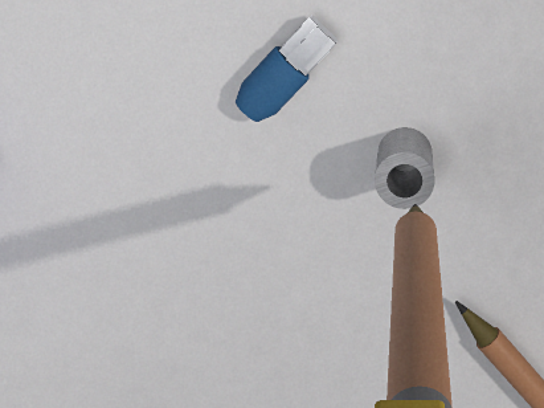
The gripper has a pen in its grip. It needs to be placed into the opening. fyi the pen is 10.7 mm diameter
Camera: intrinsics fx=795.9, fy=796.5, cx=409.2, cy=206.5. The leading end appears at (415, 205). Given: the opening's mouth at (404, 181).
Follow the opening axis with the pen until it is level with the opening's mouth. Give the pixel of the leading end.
(414, 170)
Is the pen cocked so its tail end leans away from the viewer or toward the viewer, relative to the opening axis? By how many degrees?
3 degrees toward
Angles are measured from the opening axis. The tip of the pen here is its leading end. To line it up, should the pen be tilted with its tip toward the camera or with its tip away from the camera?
Tilt it 3° with its tip toward the camera.
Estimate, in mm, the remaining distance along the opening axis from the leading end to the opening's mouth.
30.0 mm
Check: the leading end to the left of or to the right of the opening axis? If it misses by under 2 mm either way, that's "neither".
right
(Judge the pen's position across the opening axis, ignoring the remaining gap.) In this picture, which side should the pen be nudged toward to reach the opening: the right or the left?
It should be nudged toward the left.
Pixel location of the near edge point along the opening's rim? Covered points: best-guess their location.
(404, 164)
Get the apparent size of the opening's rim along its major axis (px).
36
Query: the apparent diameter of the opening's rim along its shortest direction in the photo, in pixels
34
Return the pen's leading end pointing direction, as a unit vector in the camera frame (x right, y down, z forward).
[0.00, -0.33, 0.94]
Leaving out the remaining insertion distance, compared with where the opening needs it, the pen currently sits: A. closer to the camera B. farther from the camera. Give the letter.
A
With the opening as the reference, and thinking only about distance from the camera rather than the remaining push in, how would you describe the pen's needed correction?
Further from the camera
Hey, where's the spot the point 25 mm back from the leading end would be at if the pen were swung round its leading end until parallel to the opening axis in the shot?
(416, 242)
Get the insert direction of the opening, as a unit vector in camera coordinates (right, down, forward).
[0.00, -0.37, 0.93]
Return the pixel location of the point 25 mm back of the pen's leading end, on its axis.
(415, 238)
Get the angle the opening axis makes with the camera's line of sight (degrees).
20
